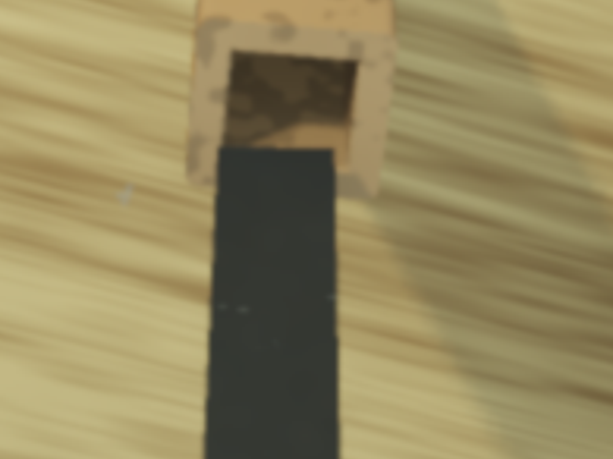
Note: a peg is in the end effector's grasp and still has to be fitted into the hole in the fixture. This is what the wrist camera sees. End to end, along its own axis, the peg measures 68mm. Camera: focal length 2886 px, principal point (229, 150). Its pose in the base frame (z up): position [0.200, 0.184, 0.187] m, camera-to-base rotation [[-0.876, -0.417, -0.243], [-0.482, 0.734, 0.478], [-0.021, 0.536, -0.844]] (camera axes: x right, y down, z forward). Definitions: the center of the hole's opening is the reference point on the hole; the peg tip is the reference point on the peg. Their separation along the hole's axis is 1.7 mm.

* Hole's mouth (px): (289, 111)
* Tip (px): (275, 196)
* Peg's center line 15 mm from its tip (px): (273, 339)
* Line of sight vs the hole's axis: 32°
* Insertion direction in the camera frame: [0.02, -0.54, 0.84]
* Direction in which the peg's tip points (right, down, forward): [0.02, -0.54, 0.84]
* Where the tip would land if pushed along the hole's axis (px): (275, 181)
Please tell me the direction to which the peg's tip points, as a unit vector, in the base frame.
[0.00, 0.00, -1.00]
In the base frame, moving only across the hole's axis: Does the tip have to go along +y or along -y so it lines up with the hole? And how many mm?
-y, 4.9 mm
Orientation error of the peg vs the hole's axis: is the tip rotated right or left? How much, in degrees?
0°
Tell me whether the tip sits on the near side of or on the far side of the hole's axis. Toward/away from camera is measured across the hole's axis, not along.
Far side
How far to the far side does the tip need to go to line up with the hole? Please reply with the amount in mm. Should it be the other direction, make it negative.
-5.1
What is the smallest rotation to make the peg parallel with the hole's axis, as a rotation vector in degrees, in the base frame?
[0, 0, 0]
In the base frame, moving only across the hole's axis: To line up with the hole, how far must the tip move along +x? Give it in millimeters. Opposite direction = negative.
1.8
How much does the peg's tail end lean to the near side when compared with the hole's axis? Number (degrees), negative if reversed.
0
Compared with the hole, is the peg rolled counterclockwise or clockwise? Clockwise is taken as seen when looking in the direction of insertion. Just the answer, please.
Counterclockwise
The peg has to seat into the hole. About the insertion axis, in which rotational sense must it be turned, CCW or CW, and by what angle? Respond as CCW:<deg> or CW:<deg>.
CW:5
